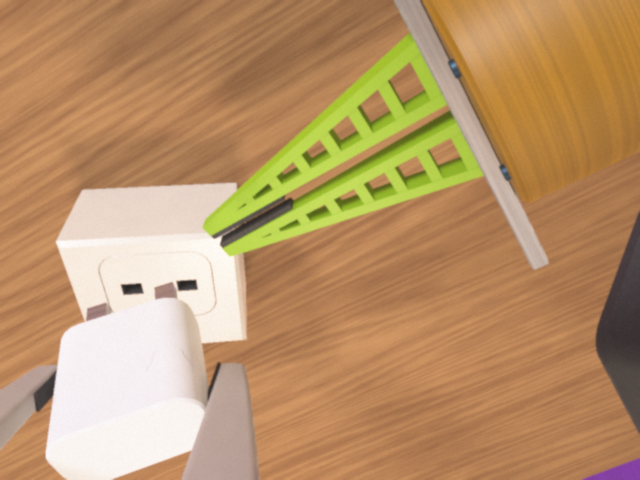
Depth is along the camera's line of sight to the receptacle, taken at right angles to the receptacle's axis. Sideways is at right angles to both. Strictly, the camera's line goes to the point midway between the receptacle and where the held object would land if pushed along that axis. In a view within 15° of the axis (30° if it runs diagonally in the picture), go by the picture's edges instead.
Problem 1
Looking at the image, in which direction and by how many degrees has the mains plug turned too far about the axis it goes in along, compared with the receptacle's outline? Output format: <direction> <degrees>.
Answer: counterclockwise 10

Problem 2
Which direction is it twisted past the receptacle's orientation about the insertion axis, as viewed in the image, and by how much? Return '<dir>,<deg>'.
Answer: counterclockwise,10

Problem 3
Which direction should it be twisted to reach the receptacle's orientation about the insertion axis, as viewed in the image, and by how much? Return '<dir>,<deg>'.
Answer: clockwise,10

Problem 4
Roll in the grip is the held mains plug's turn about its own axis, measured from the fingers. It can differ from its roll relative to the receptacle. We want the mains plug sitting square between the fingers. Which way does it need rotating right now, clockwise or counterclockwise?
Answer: It needs rotating clockwise, by 10°.

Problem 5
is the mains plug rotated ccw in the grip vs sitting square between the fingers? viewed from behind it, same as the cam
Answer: yes

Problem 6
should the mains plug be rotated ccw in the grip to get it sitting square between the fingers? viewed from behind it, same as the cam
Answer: no

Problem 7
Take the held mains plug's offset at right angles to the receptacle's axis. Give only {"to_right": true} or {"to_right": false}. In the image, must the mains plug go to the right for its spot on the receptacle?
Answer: {"to_right": true}

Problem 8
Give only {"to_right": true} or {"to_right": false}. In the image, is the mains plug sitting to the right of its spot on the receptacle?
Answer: {"to_right": false}

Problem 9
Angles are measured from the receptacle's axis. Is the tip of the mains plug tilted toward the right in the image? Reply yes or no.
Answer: no

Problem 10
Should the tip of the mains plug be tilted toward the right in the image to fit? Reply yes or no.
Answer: yes

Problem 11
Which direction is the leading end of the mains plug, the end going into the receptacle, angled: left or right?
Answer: left

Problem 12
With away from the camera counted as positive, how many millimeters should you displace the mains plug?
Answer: 22.0 mm
